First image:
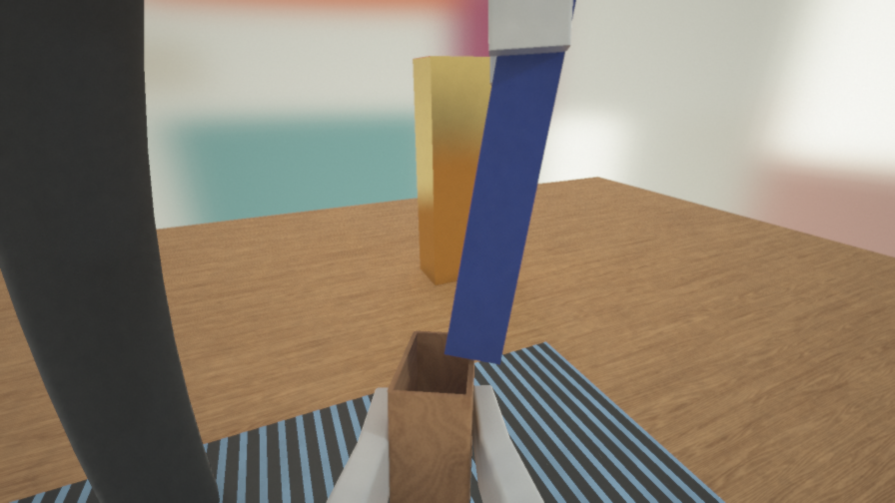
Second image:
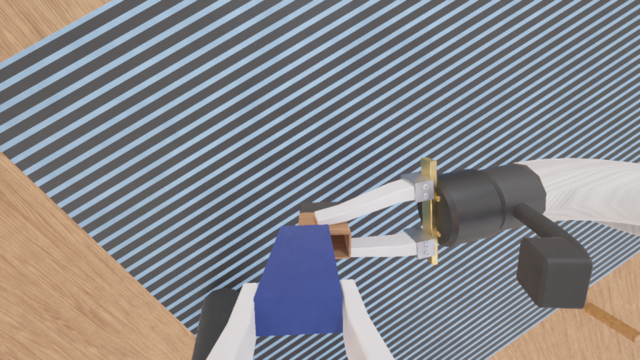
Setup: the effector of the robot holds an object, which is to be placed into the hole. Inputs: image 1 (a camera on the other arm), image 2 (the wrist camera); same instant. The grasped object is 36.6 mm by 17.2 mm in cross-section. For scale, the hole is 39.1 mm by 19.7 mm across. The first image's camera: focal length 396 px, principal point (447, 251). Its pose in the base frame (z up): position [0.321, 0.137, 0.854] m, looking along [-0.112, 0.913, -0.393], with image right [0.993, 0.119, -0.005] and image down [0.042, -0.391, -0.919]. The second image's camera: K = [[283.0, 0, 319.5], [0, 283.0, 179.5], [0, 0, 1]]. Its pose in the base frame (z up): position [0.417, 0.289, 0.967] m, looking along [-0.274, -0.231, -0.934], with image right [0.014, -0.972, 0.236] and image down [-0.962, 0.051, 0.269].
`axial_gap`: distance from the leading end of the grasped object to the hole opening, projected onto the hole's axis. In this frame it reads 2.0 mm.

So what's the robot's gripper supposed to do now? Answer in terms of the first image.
Tilt the object's back end 9 degrees left, pivoting on its tip. Move the object 11.5 mm left and 14.2 mm to the near side. Then guide it straight in.
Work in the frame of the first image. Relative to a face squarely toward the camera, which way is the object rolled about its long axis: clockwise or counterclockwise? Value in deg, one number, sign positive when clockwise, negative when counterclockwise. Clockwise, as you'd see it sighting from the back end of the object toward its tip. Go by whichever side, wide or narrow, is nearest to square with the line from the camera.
-3
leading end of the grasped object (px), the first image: (473, 335)
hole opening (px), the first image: (437, 358)
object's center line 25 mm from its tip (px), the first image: (486, 266)
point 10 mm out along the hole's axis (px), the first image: (438, 328)
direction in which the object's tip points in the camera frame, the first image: [-0.16, 0.97, 0.20]
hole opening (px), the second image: (324, 246)
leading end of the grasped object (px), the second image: (305, 235)
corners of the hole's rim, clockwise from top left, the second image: (299, 235), (349, 234), (348, 256), (299, 258)
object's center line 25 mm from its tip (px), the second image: (304, 248)
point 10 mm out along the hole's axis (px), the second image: (325, 253)
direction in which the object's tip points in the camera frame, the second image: [-0.03, -0.13, 0.99]
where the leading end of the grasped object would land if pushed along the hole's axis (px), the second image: (305, 234)
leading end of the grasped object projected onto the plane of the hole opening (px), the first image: (472, 340)
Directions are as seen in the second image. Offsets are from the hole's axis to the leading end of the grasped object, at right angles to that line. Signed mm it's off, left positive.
14.8 mm
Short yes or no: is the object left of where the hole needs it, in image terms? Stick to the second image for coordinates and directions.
Yes
